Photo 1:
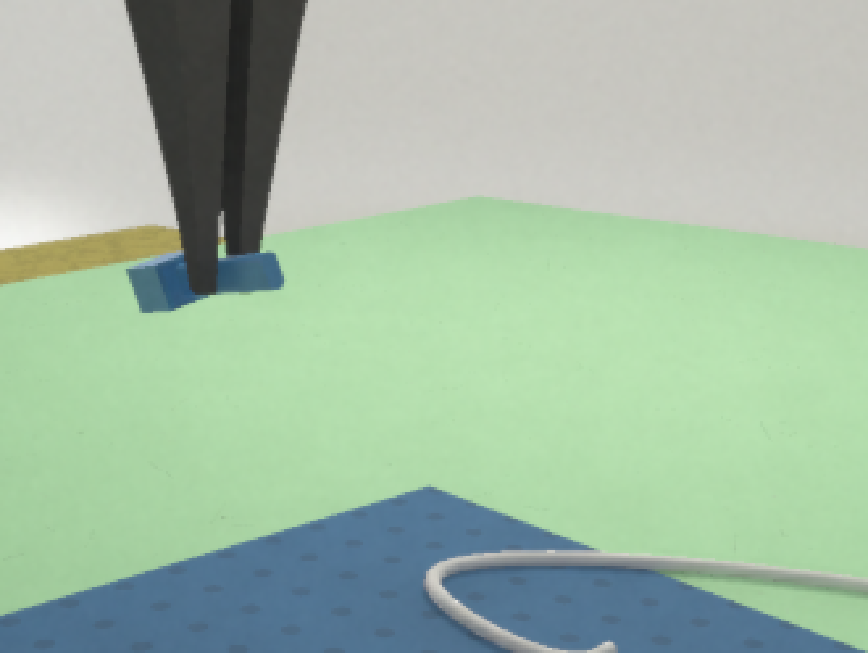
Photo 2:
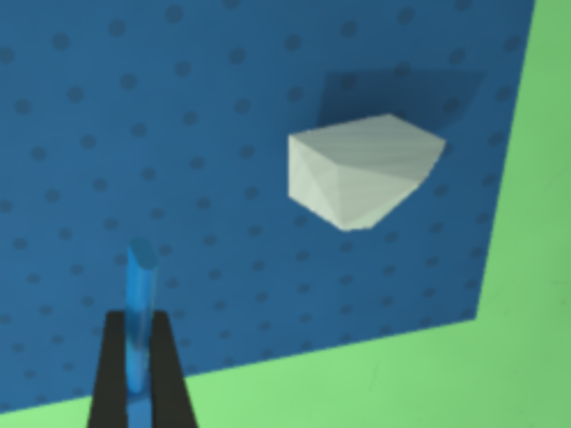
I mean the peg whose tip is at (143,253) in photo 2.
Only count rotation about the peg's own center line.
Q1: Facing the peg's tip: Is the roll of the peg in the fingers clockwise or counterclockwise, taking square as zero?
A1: counterclockwise
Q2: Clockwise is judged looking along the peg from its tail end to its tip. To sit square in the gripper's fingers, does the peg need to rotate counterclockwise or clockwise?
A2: counterclockwise
